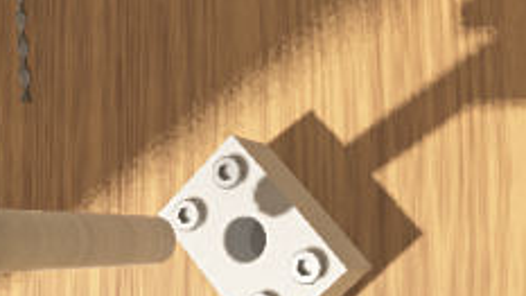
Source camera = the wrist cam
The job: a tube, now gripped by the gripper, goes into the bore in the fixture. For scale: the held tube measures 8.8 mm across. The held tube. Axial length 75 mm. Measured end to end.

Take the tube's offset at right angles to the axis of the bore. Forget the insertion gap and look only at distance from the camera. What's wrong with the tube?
Too far from the camera.
